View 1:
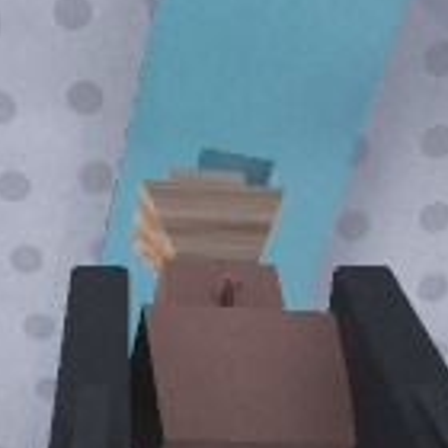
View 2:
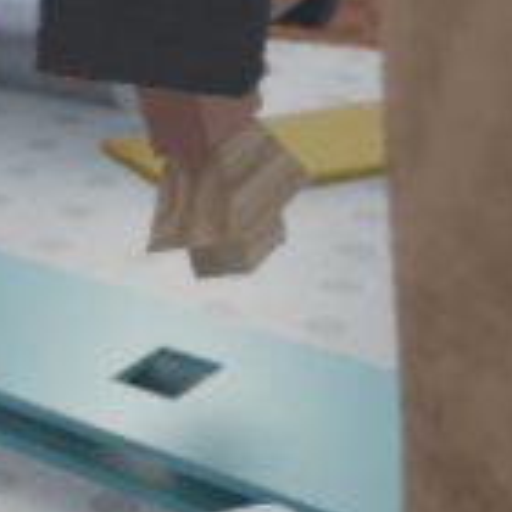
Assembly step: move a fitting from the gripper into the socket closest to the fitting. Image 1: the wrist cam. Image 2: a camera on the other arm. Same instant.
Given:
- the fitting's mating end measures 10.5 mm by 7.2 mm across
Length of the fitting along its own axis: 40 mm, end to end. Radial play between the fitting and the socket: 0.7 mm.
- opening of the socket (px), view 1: (233, 179)
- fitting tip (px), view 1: (200, 186)
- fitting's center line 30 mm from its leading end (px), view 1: (228, 386)
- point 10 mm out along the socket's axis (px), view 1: (242, 209)
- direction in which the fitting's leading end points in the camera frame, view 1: [-0.03, -0.67, 0.74]
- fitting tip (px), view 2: (242, 260)
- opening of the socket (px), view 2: (168, 372)
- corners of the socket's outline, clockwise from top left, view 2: (110, 378), (163, 345), (225, 365), (173, 400)
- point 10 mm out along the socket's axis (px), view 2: (177, 296)
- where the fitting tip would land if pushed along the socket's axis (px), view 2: (227, 360)
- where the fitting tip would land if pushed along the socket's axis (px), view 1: (192, 149)
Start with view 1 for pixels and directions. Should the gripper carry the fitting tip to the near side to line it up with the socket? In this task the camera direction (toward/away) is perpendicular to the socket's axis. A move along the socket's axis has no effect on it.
no
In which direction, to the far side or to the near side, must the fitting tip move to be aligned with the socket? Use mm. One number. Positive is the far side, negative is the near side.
6.8
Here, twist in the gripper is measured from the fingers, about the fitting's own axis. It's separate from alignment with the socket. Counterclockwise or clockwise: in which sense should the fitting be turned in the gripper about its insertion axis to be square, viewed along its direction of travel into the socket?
Counterclockwise
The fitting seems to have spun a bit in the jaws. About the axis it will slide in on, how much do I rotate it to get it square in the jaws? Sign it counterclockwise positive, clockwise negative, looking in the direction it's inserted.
7°
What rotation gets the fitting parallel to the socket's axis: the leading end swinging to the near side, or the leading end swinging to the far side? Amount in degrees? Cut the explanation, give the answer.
far side, 21°
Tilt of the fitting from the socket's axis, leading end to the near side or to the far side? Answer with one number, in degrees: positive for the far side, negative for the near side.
-21
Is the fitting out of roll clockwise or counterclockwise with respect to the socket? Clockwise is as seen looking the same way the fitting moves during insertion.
counterclockwise
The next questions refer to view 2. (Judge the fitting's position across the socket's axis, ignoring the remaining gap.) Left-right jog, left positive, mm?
6.8 mm
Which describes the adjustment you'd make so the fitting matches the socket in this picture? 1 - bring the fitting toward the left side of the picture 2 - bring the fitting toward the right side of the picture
1
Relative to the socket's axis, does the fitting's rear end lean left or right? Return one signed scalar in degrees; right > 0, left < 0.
-21
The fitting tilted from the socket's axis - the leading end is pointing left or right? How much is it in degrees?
right, 21°
